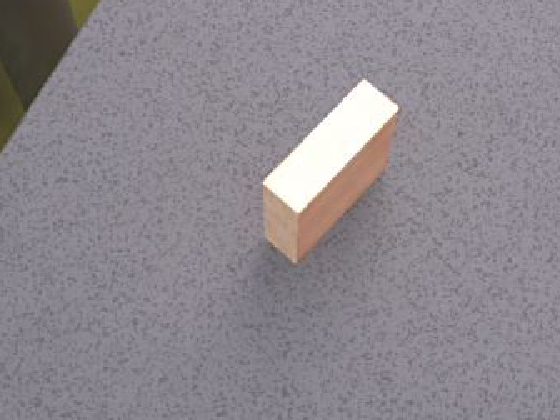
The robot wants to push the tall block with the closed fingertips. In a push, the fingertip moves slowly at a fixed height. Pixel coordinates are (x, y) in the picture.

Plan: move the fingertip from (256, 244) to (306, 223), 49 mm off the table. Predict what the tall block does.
It slides, and turns counterclockwise by about 15° (seen from above).
